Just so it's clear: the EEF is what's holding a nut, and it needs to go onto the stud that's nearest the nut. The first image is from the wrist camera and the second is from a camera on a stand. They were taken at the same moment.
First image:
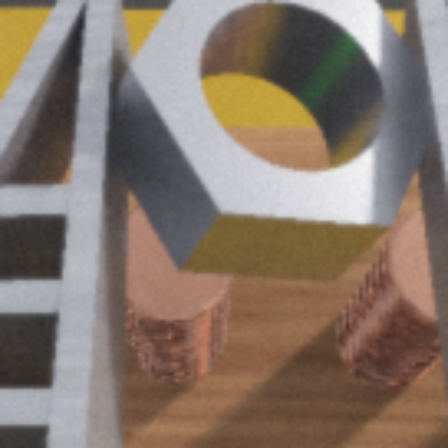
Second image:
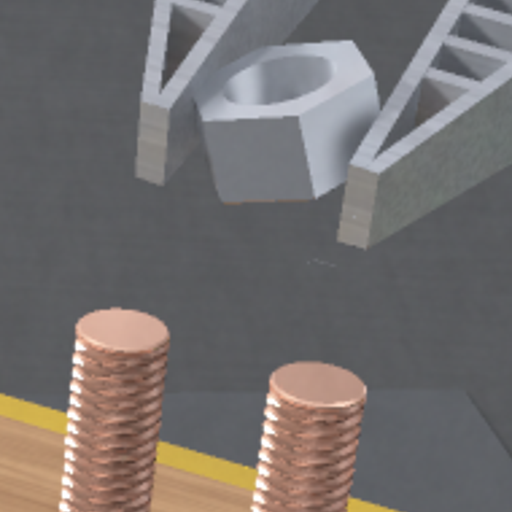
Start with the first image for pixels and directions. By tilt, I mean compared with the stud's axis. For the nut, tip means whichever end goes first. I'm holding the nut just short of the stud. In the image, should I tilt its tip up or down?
Up
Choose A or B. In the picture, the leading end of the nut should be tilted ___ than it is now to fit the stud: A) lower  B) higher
B
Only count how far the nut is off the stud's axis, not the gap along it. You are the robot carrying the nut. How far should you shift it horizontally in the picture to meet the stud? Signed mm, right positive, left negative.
-6.0 mm
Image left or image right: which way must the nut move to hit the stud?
Image left
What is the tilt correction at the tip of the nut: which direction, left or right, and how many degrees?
Right, 16.0°
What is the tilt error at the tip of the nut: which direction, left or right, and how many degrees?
Left, 16.0°
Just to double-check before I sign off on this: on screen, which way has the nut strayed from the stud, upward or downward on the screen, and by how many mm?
Upward, 1.6 mm
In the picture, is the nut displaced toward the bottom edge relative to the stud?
No
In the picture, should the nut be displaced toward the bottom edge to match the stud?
Yes
